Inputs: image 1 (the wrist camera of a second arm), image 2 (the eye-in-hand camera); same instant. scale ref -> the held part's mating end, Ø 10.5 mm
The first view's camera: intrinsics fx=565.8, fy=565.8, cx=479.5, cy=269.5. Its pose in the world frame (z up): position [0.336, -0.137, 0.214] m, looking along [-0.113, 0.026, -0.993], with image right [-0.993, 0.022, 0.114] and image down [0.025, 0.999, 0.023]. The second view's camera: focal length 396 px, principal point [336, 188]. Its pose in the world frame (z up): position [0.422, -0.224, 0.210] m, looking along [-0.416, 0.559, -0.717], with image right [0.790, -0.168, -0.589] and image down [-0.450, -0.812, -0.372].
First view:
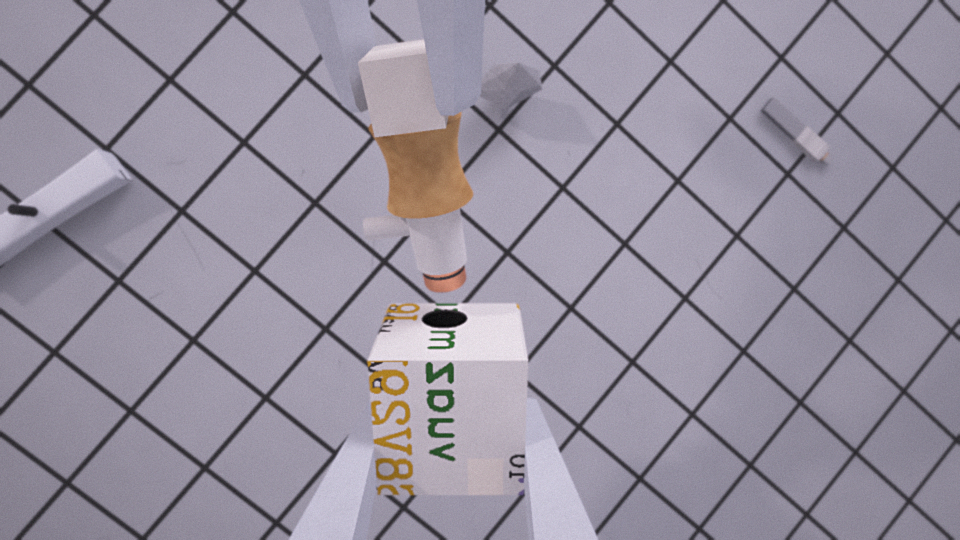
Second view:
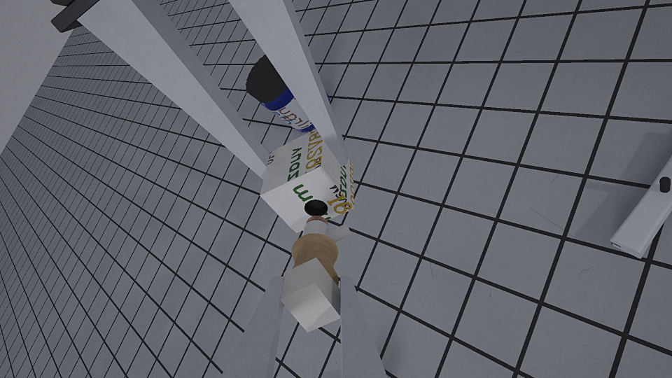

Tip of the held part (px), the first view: [445, 281]
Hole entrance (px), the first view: [444, 318]
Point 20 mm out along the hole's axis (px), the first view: [442, 242]
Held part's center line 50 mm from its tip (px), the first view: [406, 75]
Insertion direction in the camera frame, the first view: [0.00, 0.94, 0.34]
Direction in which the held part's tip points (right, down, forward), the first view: [0.13, 0.86, 0.50]
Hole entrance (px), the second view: [316, 208]
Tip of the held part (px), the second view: [316, 224]
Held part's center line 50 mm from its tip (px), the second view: [311, 298]
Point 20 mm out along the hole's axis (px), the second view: [313, 238]
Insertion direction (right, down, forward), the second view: [0.01, -0.65, 0.76]
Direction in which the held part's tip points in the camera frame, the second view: [0.00, -0.46, 0.89]
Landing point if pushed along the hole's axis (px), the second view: [317, 211]
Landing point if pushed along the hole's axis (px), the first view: [446, 315]
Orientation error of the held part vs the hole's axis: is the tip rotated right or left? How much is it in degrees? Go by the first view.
Right, 8 deg
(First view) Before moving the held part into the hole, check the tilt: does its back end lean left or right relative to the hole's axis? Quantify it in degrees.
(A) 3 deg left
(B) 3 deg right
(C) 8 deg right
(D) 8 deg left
D
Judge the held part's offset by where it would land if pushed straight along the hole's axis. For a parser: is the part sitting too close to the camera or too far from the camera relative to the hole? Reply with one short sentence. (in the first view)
It is too far from the camera.
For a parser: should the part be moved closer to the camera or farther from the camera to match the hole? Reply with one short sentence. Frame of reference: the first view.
It should be moved closer to the camera.
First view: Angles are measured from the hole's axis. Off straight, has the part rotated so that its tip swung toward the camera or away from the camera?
Away from the camera
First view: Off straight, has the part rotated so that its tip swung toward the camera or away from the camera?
Away from the camera
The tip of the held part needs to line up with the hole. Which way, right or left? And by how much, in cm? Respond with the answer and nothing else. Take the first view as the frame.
Left, 0.05 cm
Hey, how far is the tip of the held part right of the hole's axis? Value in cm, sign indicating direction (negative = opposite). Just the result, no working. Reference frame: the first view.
0.05
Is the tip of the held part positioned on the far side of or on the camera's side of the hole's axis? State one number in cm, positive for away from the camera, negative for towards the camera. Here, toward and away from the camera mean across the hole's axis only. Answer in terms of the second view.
0.20
